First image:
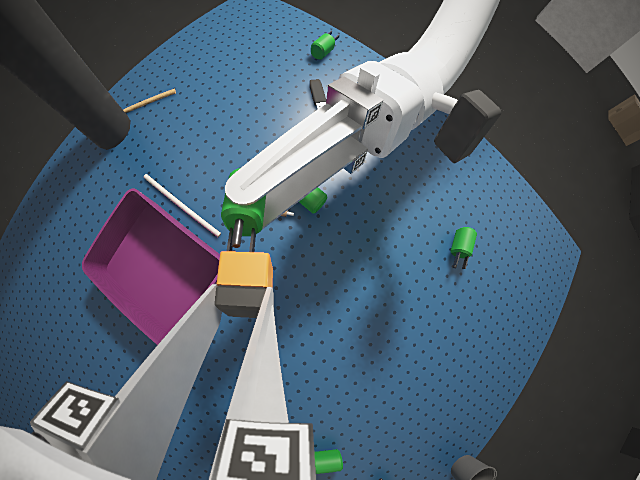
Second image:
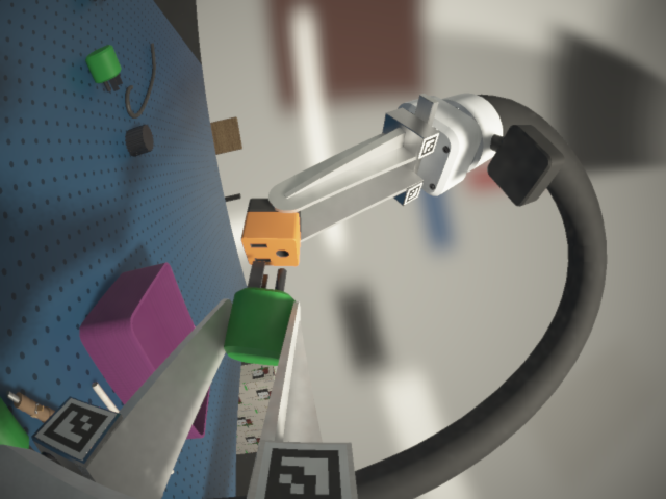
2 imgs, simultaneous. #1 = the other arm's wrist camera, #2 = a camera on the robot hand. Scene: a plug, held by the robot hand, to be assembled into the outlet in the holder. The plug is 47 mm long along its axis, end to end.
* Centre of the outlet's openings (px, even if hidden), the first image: [248, 261]
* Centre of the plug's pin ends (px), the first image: [238, 251]
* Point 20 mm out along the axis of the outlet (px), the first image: [251, 226]
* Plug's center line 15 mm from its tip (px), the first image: [241, 226]
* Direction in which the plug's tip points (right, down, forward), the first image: [0.00, 0.89, -0.45]
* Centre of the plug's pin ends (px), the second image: [271, 269]
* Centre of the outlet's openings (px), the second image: [270, 253]
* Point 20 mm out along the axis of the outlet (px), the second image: [266, 289]
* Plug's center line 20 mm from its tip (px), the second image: [264, 305]
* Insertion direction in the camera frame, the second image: [0.00, -0.82, 0.57]
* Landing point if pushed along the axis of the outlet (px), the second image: [272, 260]
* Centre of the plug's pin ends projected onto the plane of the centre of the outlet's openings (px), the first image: [237, 260]
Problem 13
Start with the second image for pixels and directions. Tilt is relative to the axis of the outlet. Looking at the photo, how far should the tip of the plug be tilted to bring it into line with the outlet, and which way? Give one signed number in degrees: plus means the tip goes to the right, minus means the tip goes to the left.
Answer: -3°
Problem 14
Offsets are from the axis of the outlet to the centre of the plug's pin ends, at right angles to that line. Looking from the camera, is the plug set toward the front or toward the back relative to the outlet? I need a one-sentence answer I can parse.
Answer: It is set toward the back.
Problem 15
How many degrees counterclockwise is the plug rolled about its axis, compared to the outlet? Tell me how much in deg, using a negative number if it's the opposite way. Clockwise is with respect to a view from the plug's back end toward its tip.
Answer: -1
